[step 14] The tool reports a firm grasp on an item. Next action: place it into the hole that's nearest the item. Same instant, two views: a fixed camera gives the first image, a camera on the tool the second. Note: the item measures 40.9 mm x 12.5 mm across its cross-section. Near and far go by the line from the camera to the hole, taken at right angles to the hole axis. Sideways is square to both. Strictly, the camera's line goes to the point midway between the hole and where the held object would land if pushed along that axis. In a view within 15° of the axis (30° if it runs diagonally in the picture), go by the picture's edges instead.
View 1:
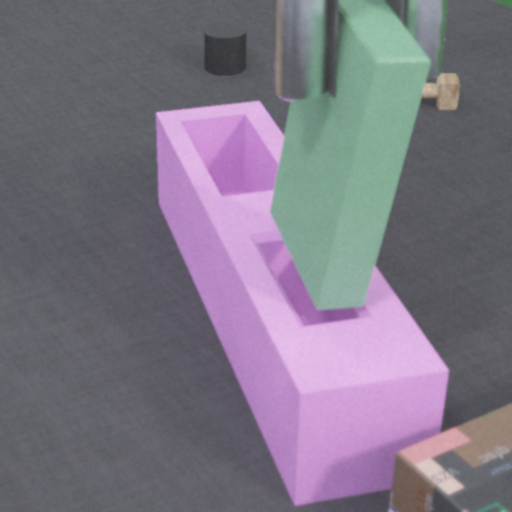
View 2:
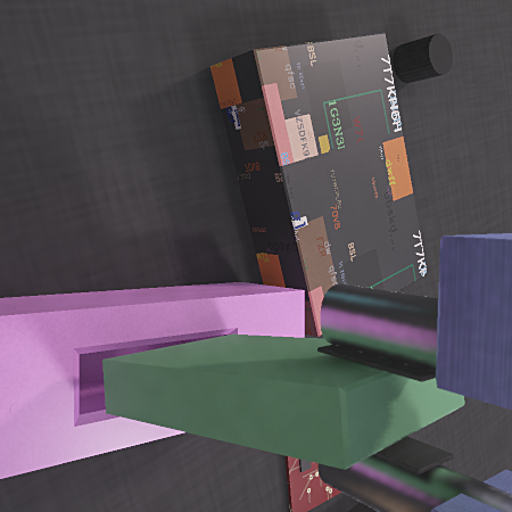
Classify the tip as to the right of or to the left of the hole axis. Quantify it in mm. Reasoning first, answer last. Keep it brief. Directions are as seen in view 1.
Tip at [314, 259], hole at [307, 273]
Gap along the axis ≈ 4.5 mm
Pushed straight in, it lands at [313, 273]
Its miss has a component of 6.4 px to the right
Scale that way ≈ 3.81 px/mm
Offset = 6.4 / 3.81 = 1.7 mm
So: 1.7 mm right
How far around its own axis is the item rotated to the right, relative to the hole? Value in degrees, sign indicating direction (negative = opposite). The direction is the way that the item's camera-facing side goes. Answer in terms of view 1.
1
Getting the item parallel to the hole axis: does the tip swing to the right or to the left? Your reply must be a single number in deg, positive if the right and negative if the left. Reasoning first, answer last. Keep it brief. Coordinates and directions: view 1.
Tip at [314, 259]
50 mm back along its center line: [352, 91]
If it were straight, that would be at [324, 78]
The difference has a component of 29.2 px to the right
At about 4.28 px/mm, that's 29.2 / 4.28 = 6.8 mm
Its rear end leans asin(6.8 / 50) = 8° that way, so its tip points to the left
So: 8
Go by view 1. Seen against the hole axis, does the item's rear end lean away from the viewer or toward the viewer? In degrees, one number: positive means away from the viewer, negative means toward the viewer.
-6
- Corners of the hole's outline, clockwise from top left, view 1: [257, 236], [308, 230], [362, 313], [305, 321]
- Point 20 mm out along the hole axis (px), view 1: [310, 206]
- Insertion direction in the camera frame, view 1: [0.02, 0.82, 0.57]
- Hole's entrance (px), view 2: [163, 372]
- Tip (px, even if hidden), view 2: [174, 369]
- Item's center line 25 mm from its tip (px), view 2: [241, 377]
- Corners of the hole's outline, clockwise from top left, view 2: [81, 355], [232, 335], [232, 386], [82, 416]
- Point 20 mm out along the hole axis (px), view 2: [204, 388]
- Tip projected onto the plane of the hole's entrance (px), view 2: [166, 366]
